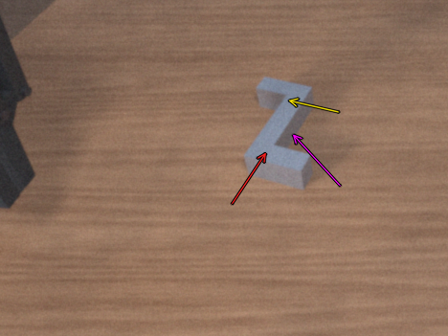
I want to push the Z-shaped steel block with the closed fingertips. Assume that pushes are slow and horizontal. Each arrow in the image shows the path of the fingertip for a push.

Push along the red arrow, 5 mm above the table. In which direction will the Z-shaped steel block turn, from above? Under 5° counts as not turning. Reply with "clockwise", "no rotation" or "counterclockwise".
no rotation
